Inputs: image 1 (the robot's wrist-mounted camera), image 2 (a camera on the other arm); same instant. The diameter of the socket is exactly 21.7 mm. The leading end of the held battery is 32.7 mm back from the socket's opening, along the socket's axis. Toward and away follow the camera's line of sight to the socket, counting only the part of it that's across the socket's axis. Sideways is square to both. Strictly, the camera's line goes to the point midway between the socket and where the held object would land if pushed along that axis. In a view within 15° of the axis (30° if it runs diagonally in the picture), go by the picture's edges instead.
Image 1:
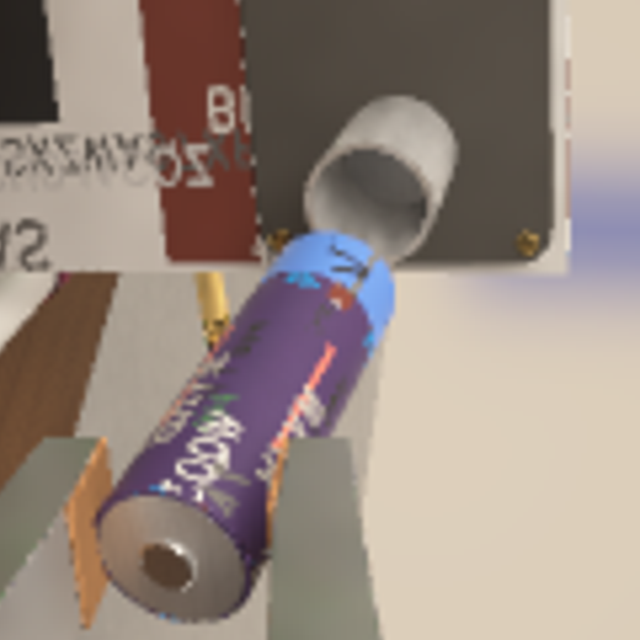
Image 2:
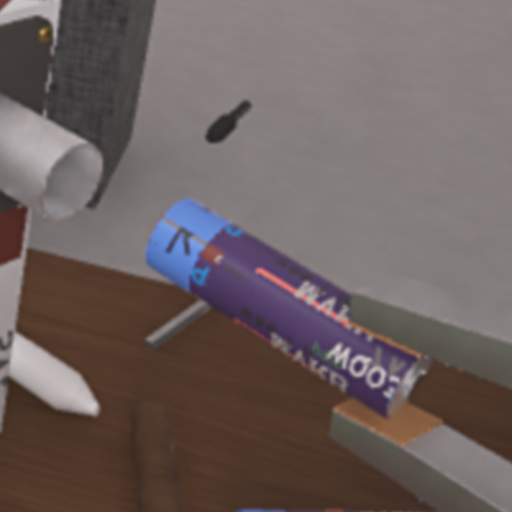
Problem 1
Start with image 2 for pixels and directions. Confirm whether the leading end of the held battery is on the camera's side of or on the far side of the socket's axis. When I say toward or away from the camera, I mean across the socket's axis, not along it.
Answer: far side
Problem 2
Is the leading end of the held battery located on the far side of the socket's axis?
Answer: yes
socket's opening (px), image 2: x=71, y=183
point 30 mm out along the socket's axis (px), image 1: x=336, y=262
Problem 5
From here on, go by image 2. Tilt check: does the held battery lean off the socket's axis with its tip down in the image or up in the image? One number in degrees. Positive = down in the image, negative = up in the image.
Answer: -1.1
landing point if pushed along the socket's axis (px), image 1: x=368, y=224
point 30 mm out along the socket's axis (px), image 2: x=152, y=231
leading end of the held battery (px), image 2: x=169, y=232
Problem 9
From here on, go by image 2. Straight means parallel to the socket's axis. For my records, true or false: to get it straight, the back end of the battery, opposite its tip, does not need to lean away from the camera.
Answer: True
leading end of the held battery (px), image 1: x=333, y=289
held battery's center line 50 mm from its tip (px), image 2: x=336, y=335
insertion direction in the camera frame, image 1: [0.13, -0.47, 0.87]
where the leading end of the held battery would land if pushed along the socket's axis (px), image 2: x=80, y=180
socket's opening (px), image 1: x=368, y=205
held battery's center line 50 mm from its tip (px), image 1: x=226, y=465
